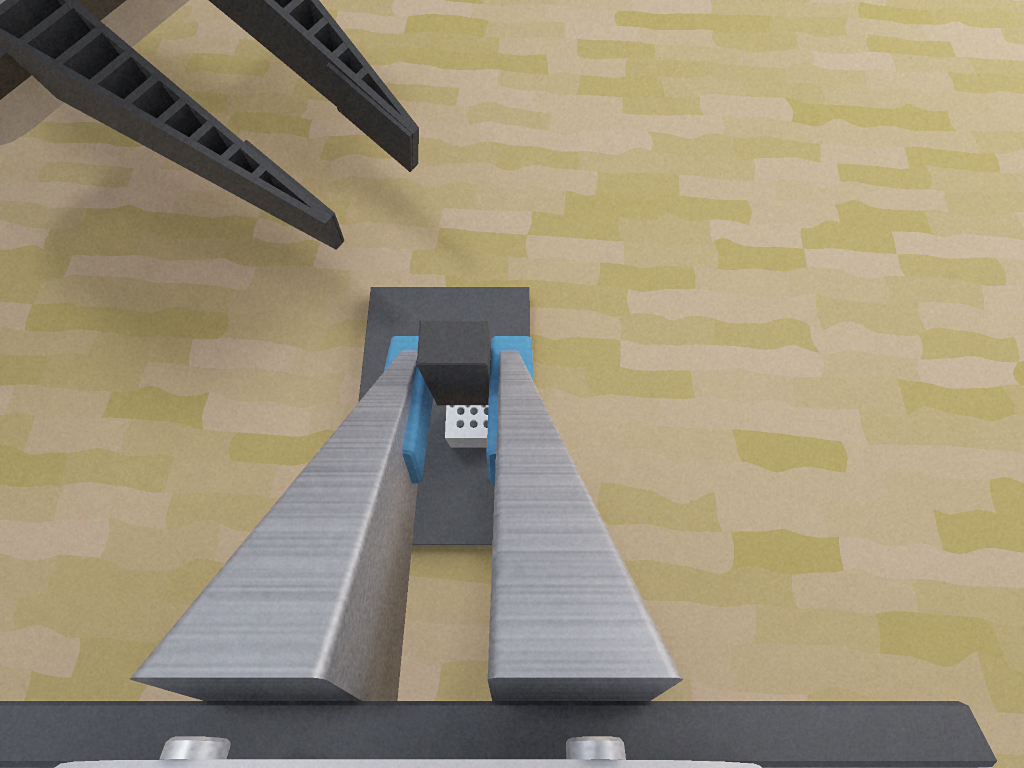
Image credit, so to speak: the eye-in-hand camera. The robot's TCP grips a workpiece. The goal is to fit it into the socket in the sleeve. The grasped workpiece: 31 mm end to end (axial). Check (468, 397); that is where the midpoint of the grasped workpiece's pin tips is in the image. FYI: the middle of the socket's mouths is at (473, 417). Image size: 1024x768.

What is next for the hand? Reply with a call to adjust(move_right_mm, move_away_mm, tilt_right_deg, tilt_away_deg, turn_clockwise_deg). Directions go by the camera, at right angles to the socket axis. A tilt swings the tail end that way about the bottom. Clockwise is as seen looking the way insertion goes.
adjust(-0.1, -0.1, 0, 0, 0)
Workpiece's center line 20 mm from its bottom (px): (459, 366)
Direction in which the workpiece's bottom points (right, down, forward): [-0.01, 0.32, 0.95]
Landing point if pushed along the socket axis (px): (473, 416)
